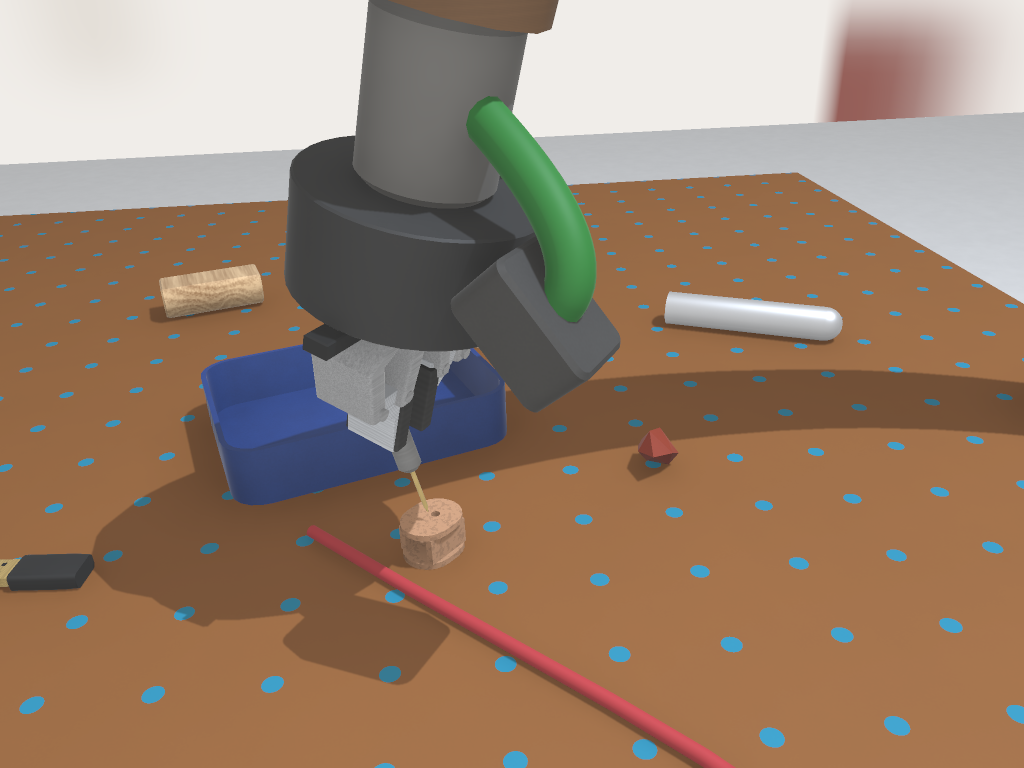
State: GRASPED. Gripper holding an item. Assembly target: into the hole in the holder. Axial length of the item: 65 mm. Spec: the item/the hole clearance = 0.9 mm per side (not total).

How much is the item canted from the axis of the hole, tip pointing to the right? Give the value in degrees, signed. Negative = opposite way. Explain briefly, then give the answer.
Tip at [428, 512]
20 mm back along its center line: [411, 469]
If it were straight, that would be at [423, 469]
The difference has a component of 12.4 px to the left
At about 2.59 px/mm, that's 12.4 / 2.59 = 4.8 mm
Its top leans asin(4.8 / 20) = 14° that way, so its tip points to the right
Answer: 14

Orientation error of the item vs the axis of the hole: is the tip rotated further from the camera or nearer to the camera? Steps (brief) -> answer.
If it were straight, the item would be seen about 55° from end-on
It's seen about 63° from end-on
Its top leans 63 - 55 = 8° further from the camera, so its tip points nearer to the camera
Answer: nearer

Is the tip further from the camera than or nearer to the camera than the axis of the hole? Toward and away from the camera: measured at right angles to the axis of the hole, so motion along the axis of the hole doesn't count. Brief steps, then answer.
Tip at [428, 512], hole at [435, 513]
Gap along the axis ≈ 3.9 mm
Pushed straight in, it lands at [428, 520]
Its miss has a component of 5.5 px nearer to the camera
Scale that way ≈ 1.45 px/mm
Offset = 5.5 / 1.45 = 3.8 mm
Answer: nearer

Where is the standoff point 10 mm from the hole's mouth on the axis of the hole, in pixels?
[433, 493]

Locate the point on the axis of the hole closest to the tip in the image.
[434, 505]
